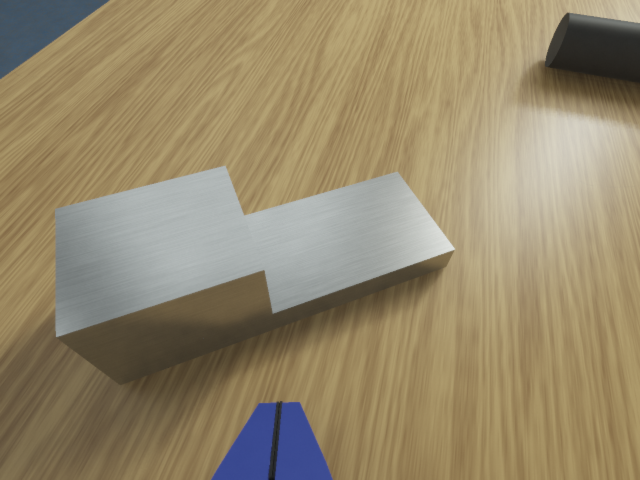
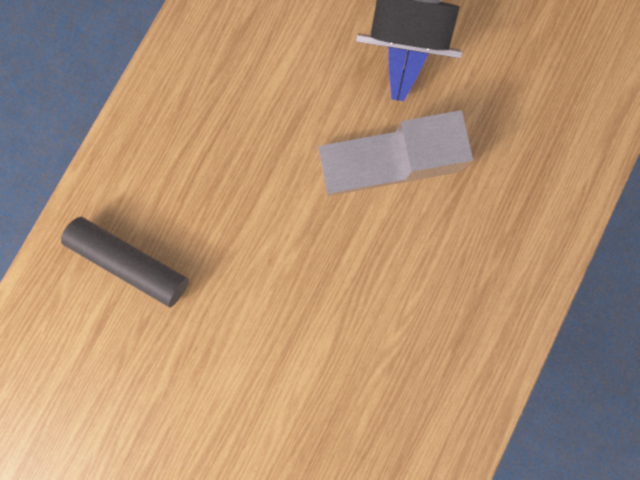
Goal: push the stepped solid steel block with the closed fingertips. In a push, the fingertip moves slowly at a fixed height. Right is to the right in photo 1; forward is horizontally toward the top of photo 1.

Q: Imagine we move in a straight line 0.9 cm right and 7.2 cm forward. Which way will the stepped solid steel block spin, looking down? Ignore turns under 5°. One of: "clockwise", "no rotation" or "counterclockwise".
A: counterclockwise
